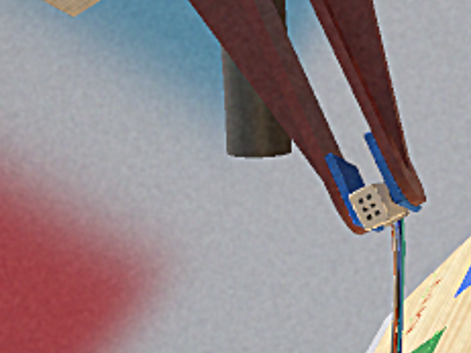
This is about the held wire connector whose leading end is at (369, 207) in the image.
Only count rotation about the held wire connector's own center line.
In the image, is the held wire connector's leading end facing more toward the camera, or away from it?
toward
